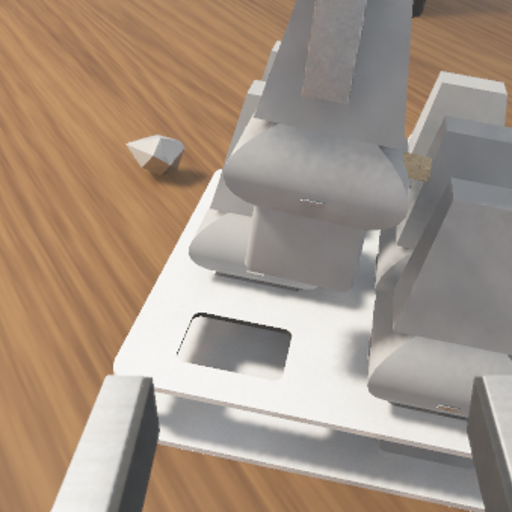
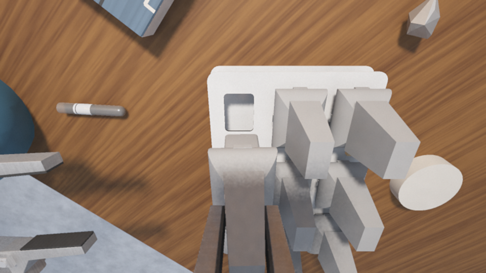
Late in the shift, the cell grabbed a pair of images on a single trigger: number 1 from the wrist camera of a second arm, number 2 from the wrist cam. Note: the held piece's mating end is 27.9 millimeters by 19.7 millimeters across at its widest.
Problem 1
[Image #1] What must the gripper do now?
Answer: Move the held piece 14.2 mm left and 0.7 mm to the near side. Then slide it straight in.
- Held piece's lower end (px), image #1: x=301, y=261
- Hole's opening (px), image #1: x=236, y=344
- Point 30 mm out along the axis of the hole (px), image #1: x=247, y=256
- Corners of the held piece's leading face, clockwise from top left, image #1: x=259, y=232, x=353, y=253, x=348, y=293, x=245, y=270
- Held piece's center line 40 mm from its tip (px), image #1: x=331, y=123
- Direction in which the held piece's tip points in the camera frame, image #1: [-0.18, 0.89, 0.42]
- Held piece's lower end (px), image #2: x=241, y=152
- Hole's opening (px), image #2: x=239, y=113
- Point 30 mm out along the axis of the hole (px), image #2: x=238, y=132
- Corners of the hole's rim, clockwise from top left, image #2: x=223, y=93, x=254, y=93, x=253, y=131, x=225, y=131
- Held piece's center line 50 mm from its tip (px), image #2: x=244, y=215
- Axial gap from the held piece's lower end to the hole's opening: 30.4 mm
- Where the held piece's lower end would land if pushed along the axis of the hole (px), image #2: x=241, y=130
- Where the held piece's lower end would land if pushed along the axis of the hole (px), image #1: x=286, y=350
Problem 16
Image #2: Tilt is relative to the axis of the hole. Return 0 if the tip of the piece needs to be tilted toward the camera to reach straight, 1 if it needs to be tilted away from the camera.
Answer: 1
